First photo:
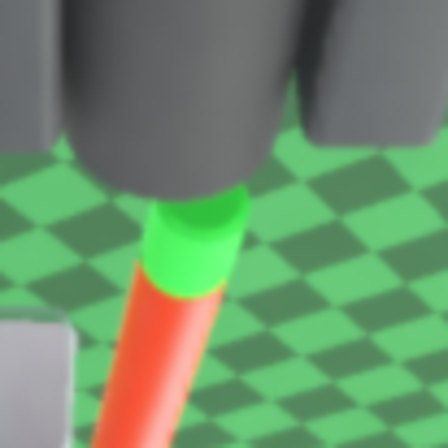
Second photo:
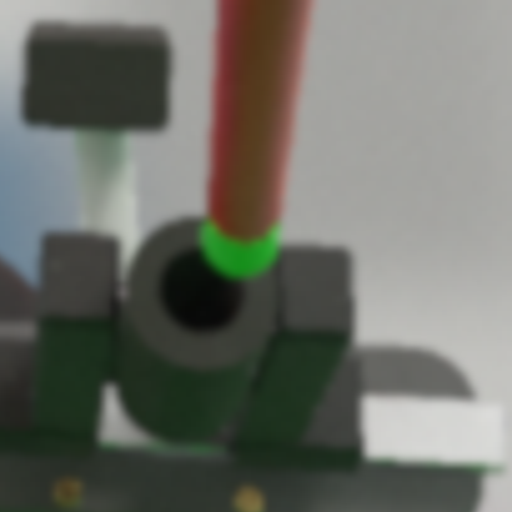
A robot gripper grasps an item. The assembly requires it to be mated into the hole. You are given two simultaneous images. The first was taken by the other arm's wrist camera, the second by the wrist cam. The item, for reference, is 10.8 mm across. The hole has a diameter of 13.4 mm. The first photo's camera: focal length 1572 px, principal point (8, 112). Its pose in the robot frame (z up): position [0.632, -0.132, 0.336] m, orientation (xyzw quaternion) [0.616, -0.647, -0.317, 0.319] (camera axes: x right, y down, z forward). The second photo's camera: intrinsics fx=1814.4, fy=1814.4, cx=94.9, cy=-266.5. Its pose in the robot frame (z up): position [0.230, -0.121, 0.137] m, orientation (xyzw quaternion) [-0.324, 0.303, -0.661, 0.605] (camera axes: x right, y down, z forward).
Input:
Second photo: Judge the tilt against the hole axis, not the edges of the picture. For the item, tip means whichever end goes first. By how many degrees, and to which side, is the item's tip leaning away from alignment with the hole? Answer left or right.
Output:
3.9 degrees, right
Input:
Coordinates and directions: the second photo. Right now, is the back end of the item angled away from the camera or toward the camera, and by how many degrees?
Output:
Toward the camera, 1.9 degrees
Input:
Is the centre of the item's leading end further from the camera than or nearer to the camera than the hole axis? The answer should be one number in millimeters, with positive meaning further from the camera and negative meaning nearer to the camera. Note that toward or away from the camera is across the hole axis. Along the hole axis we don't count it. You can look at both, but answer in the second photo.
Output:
+3.8
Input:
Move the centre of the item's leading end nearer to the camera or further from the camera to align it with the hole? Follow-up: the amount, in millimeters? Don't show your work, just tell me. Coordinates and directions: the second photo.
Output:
nearer, 3.8 mm
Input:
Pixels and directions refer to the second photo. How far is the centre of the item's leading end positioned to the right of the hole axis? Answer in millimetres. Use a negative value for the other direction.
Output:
+3.5
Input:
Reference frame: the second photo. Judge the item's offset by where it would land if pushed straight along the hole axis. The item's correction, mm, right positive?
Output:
-3.5 mm
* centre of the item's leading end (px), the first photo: (203, 196)
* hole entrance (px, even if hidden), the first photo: (169, 108)
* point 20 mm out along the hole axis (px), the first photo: (159, 206)
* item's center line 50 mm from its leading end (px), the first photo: (148, 382)
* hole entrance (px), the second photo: (201, 290)
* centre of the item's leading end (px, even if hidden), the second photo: (240, 242)
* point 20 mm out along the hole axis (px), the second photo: (214, 242)
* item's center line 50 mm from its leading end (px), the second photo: (254, 102)
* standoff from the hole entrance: 13.5 mm
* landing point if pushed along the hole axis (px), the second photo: (230, 273)
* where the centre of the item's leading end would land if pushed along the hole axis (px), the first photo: (213, 129)
